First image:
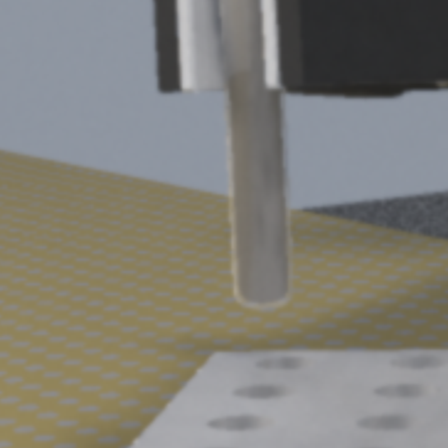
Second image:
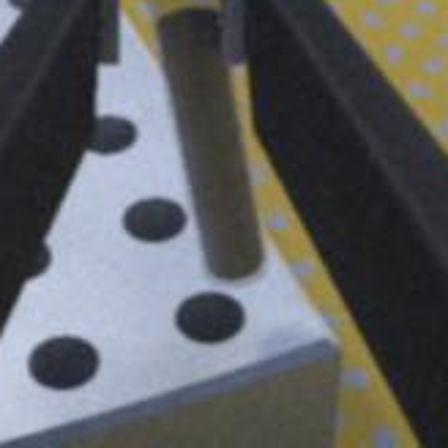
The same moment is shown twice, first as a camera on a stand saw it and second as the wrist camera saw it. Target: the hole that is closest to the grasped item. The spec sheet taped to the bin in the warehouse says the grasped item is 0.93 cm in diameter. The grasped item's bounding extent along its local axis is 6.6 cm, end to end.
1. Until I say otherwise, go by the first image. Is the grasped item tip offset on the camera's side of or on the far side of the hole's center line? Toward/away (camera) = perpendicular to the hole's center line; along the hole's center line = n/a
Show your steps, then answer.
The first image: lower end at (263, 297), hole at (286, 363)
The second image: lower end at (237, 270), hole at (210, 317)
Let g be the gap along the axis, d the offset away from the first image's camera, and s the offset to the right in the first image
s ≈ -3.0 mm
In the first image it looks 10.3 mm out along the axis: 0.98 g + 0.19 d = 10.3
In the second image it looks 6.2 mm out along the axis: 0.65 g - 0.65 d - 0.39 s = 6.2
Solving: g = 10.1 mm, d = 2.3 mm
=> far side
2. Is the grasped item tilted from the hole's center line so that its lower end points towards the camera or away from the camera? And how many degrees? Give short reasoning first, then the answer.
If it were straight, the grasped item would be seen about 80° from end-on
It's seen about 64° from end-on
Its upper end leans 80 - 64 = 16° towards the camera, so its lower end points away from the camera
=> away, 16°
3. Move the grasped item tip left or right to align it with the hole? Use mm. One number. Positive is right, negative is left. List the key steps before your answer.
Lower end at (263, 297), hole at (286, 363)
Gap along the axis ≈ 10.0 mm
Pushed straight in, it lands at (267, 361)
Its miss has a component of 19.2 px left
Scale that way ≈ 6.36 px/mm
Offset = 19.2 / 6.36 = 3.0 mm
=> 3.0
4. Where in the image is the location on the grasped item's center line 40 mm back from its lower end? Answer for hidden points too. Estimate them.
(253, 61)
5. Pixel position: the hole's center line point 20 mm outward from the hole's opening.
(280, 236)
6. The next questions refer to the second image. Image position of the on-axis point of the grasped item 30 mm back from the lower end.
(197, 72)
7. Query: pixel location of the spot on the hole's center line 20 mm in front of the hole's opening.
(207, 217)
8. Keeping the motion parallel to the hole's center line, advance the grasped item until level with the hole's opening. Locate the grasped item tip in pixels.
(237, 318)
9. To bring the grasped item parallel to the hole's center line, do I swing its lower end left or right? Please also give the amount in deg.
left, 9°
